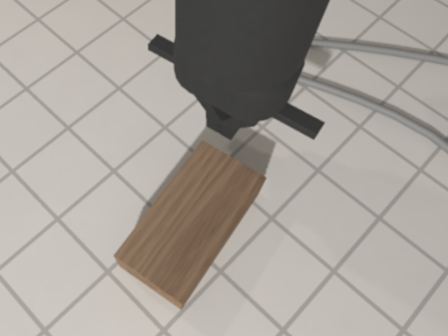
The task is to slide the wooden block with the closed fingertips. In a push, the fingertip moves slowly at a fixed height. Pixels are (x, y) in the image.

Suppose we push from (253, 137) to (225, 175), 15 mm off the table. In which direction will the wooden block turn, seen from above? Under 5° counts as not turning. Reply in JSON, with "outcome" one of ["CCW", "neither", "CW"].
{"outcome": "neither"}
